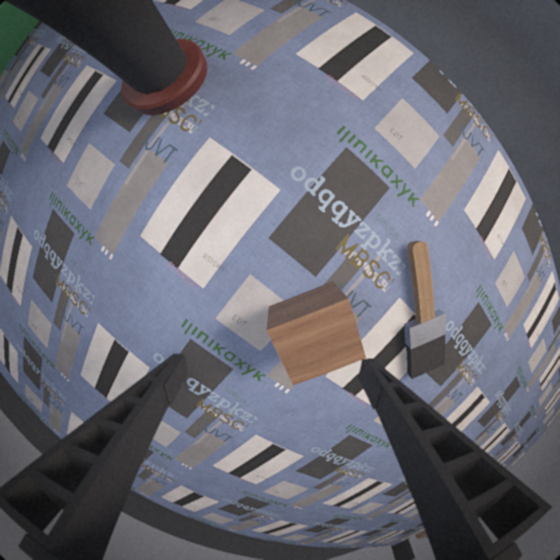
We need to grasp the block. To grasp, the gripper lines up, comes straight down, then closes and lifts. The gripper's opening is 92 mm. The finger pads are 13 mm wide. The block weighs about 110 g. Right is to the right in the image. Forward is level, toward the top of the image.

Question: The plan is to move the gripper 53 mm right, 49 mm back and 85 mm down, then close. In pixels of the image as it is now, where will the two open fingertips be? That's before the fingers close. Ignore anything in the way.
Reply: (283, 360) and (378, 357)

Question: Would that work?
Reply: No.

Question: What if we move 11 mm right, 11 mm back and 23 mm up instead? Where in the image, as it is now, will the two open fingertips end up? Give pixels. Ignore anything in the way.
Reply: (197, 410) and (389, 408)

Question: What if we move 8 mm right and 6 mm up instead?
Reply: (197, 371) and (376, 373)
